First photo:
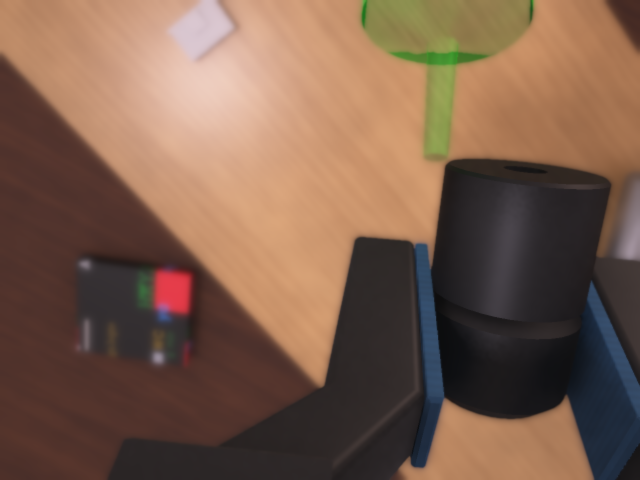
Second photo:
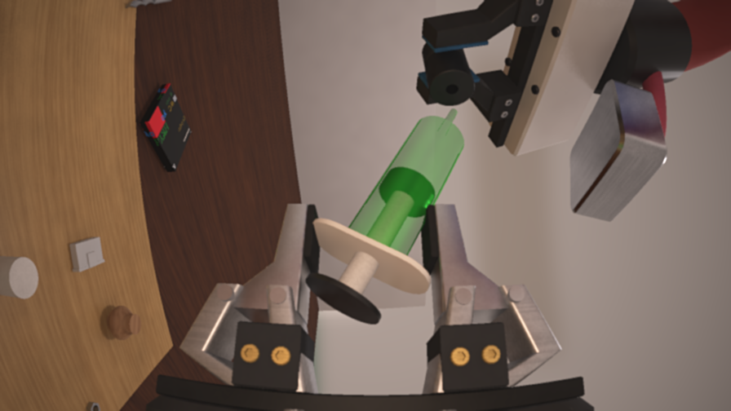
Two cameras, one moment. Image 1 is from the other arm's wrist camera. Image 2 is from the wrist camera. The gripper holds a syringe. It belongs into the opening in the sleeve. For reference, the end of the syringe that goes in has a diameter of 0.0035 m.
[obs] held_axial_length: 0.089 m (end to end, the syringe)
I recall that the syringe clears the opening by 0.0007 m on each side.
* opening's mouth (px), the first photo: (525, 169)
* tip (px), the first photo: (435, 158)
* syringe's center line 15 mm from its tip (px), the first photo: (443, 37)
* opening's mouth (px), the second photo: (452, 89)
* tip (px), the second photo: (454, 111)
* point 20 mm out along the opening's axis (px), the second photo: (460, 125)
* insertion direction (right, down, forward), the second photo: [0.01, -0.83, 0.55]
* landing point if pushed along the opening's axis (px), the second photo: (453, 109)
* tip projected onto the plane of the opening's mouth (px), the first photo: (434, 165)

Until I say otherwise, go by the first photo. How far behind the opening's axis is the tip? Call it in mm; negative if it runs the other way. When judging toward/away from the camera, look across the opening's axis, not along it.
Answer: -4.7

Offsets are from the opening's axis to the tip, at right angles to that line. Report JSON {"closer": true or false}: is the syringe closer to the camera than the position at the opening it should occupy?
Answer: {"closer": true}

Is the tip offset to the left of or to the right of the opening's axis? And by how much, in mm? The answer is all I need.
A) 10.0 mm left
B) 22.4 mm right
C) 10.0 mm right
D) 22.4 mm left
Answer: A

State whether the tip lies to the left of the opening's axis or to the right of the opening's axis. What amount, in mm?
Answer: left, 10.0 mm

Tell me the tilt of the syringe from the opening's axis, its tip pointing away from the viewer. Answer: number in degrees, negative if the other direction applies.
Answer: -28

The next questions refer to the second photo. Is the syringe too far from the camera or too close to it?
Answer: Too far from the camera, by 10.9 mm.

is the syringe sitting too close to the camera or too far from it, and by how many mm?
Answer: too far from the camera, 10.9 mm
